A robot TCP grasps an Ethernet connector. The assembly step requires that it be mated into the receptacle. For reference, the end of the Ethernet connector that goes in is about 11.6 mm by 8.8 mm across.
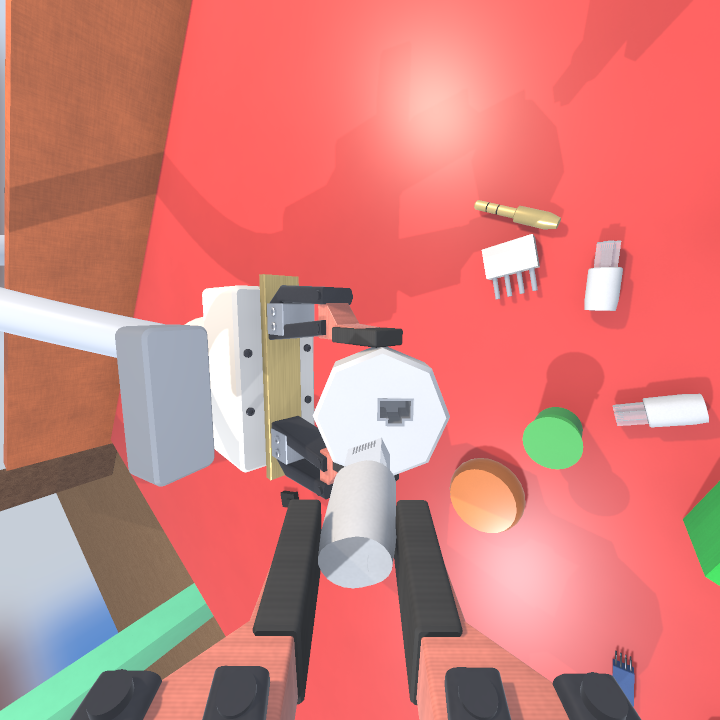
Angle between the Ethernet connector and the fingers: 6°
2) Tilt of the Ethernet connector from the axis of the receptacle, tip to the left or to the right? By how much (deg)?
Right, 7°
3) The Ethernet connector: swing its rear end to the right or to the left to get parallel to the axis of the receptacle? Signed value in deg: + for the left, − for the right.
-7
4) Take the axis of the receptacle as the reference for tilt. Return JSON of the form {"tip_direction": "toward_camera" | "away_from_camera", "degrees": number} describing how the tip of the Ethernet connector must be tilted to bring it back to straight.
{"tip_direction": "away_from_camera", "degrees": 9}
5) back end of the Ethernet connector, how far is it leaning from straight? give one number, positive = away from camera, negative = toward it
+9°
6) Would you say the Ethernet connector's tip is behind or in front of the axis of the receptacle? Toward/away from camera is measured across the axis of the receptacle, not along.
Behind
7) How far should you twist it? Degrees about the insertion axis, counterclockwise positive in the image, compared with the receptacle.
-25
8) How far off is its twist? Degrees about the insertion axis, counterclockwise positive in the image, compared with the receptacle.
+25
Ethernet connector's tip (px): (369, 451)
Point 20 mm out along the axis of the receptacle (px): (401, 427)
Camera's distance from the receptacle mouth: 13.8 cm
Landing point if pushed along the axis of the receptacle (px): (367, 421)
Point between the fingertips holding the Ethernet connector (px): (358, 529)
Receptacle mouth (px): (395, 409)
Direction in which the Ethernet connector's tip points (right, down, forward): [0.10, -0.32, 0.94]
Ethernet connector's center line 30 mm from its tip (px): (359, 525)
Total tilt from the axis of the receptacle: 12°
